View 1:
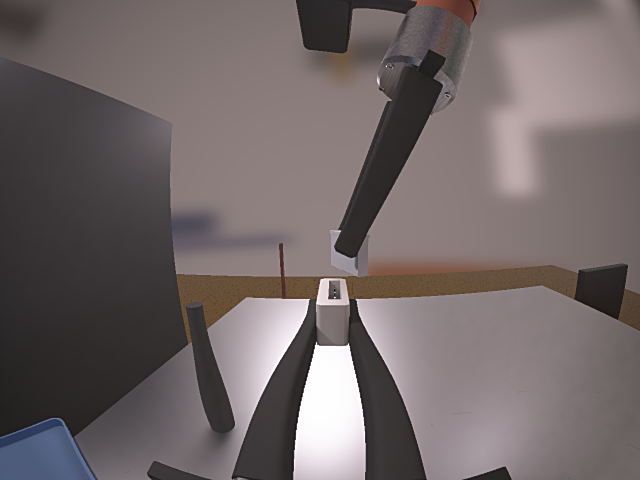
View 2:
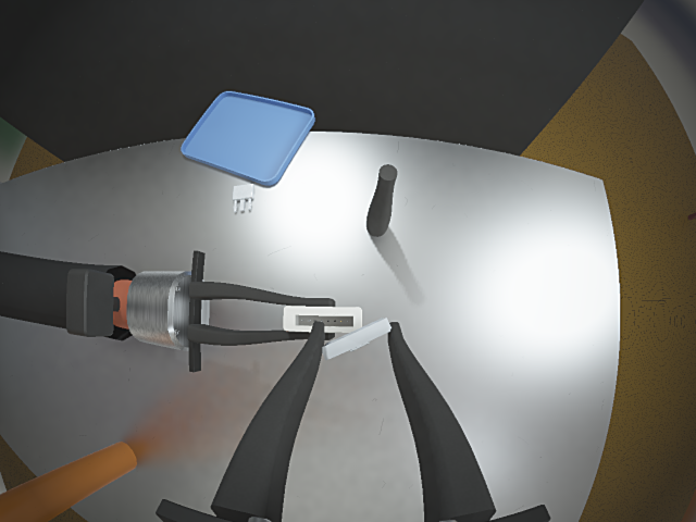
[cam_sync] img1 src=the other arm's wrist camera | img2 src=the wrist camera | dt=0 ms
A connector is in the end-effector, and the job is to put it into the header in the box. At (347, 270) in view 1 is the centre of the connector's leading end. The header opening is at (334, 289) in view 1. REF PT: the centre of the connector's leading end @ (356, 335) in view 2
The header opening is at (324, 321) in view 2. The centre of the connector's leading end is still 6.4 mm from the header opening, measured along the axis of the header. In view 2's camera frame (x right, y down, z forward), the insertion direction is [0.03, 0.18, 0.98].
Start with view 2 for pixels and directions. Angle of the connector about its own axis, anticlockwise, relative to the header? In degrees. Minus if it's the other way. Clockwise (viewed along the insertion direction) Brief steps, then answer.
Across its leading end, its midline runs from (328, 348) to (383, 322)
Matched to the header, that would run from (325, 335) to (386, 335)
So it's rolled about 25° anticlockwise
So: 25

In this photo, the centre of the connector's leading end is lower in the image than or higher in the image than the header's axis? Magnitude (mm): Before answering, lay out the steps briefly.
Leading end at (356, 335), header at (324, 321)
Gap along the axis ≈ 6.4 mm
Pushed straight in, it lands at (356, 334)
Its miss has a component of 13.5 px toward the bottom of the picture
Scale that way ≈ 1.59 px/mm
Offset = 13.5 / 1.59 = 8.5 mm
So: 8.5 mm lower

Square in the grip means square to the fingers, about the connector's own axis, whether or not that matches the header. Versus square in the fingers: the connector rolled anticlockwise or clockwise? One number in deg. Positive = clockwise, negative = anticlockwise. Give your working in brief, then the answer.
Across its leading end, its midline runs from (328, 348) to (383, 322)
Square in the fingers, that would run from (325, 335) to (386, 335)
So it's rolled about 25° anticlockwise
So: -25

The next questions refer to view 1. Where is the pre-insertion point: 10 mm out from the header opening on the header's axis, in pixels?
(334, 272)

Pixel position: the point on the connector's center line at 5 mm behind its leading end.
(347, 262)

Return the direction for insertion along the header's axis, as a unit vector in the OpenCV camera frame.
[0.01, 0.99, 0.11]

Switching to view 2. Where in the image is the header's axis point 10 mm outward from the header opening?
(322, 321)

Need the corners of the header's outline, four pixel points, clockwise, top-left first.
(295, 314), (353, 316), (353, 327), (295, 325)

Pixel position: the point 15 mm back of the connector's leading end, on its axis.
(356, 338)

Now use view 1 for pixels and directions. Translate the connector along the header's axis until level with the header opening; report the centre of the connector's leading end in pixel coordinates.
(347, 279)

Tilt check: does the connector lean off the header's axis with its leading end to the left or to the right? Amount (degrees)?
0°

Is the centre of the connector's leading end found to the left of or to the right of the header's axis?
Right
